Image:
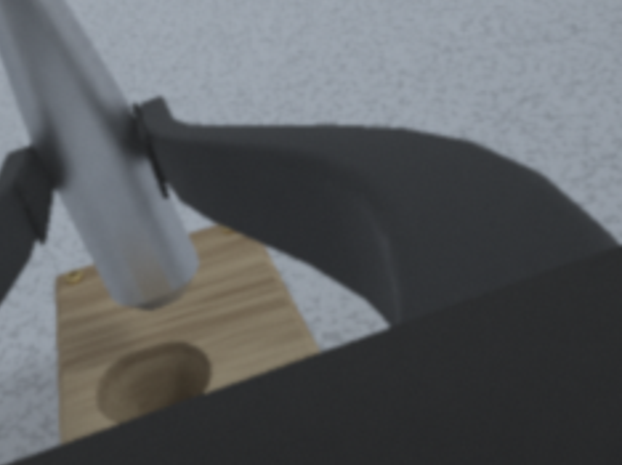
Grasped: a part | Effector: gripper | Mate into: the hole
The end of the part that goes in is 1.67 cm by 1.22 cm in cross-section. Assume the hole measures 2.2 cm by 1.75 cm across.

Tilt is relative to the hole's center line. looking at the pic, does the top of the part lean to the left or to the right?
left
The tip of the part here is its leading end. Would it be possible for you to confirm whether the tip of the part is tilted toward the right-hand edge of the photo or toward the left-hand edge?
It is tilted toward the right-hand edge.
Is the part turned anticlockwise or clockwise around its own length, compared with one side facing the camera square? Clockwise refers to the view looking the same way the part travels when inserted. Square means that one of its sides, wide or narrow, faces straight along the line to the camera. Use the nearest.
Clockwise
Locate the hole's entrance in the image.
(153, 381)
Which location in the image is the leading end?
(162, 292)
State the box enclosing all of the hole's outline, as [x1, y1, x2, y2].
[95, 341, 211, 424]
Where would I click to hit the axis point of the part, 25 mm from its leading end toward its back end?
(105, 176)
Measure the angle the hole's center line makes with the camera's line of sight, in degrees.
47.8
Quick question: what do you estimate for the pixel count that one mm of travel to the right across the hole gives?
5.5
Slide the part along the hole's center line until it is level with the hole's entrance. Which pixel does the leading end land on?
(188, 368)
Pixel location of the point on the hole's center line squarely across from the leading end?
(125, 305)
